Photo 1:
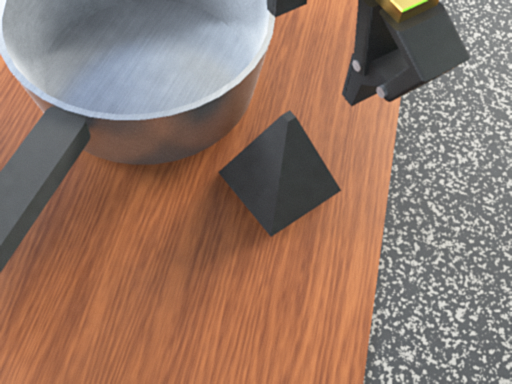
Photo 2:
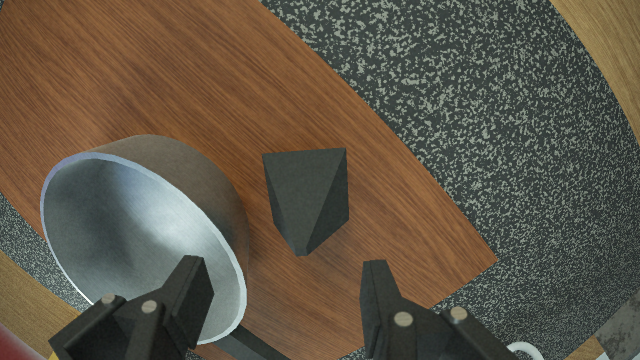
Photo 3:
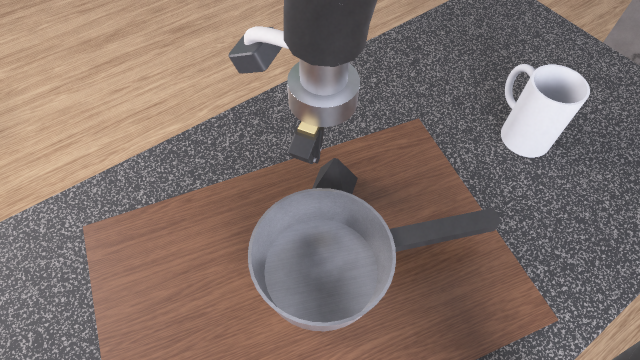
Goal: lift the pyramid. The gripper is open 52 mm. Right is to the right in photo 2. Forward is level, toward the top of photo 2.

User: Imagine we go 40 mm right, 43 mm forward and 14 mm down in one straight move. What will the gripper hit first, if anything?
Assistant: Nothing
